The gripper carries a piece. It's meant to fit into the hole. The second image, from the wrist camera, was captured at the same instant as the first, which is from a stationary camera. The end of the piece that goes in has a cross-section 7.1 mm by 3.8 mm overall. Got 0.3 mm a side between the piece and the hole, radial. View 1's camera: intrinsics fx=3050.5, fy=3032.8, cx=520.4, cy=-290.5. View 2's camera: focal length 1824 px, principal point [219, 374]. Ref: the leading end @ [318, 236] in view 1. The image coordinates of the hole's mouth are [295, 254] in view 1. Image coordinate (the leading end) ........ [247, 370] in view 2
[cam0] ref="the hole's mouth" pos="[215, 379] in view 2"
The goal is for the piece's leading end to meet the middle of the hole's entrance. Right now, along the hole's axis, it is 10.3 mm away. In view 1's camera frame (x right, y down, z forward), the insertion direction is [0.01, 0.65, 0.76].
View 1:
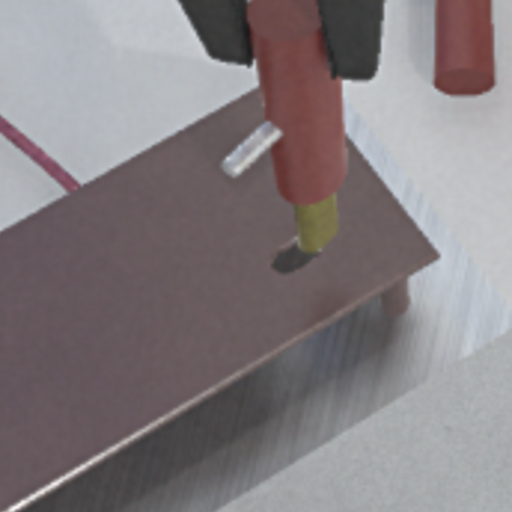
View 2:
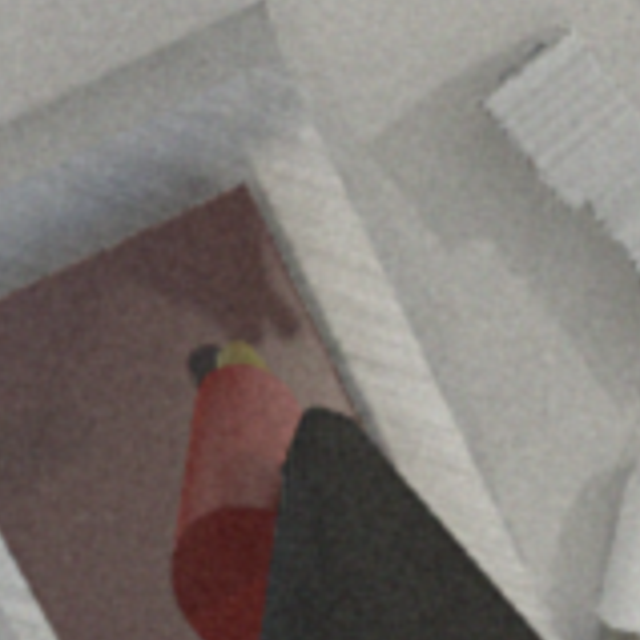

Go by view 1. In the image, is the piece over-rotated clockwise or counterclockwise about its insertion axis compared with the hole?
counterclockwise
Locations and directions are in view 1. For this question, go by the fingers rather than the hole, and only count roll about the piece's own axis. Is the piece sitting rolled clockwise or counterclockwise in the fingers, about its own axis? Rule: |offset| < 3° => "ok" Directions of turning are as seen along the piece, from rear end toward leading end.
Clockwise
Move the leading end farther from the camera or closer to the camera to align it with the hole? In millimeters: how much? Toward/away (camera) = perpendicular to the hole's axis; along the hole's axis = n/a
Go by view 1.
3 mm farther
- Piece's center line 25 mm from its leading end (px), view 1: [308, 146]
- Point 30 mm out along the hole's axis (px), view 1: [282, 149]
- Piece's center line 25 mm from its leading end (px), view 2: [249, 440]
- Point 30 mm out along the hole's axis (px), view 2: [211, 461]
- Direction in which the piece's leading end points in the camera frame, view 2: [0.01, -0.26, 0.97]
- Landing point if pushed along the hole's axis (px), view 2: [246, 346]
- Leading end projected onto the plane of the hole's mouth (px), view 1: [322, 270]
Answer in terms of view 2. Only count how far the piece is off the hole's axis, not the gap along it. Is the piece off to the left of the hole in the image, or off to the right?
It's off to the right.
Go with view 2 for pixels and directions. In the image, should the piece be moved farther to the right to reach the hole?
No
